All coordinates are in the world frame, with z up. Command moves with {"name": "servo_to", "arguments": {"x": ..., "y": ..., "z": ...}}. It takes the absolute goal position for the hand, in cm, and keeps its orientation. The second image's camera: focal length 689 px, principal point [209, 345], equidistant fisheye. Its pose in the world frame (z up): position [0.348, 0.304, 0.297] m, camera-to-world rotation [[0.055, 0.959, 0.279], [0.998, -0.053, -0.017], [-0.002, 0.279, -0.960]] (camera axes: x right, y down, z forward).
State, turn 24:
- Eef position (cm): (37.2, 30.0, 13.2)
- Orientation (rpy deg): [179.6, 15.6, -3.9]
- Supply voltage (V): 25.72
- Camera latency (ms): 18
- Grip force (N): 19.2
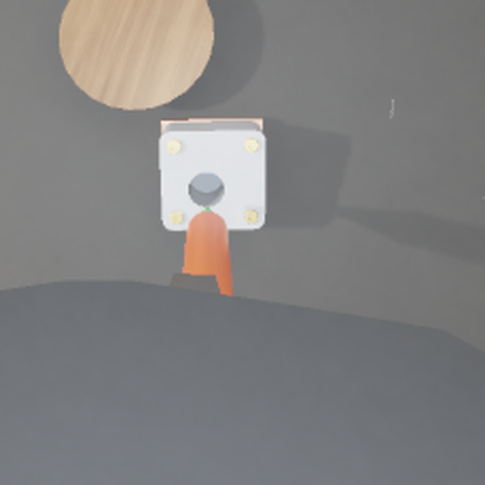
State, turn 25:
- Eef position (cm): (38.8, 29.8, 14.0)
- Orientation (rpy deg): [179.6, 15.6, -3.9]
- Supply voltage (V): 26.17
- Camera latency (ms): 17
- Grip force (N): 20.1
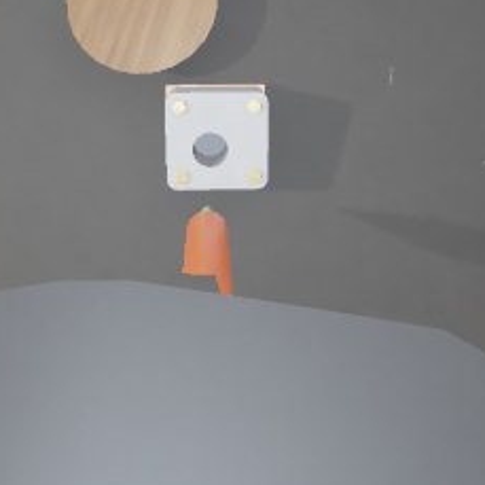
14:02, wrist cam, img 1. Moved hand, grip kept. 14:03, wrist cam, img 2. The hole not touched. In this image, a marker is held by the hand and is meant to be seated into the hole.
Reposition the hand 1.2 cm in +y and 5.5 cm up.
{"name": "servo_to", "arguments": {"x": 38.8, "y": 31.0, "z": 19.5}}
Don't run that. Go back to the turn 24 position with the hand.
{"name": "servo_to", "arguments": {"x": 37.2, "y": 30.0, "z": 13.2}}
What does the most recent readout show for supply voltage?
26.17 V
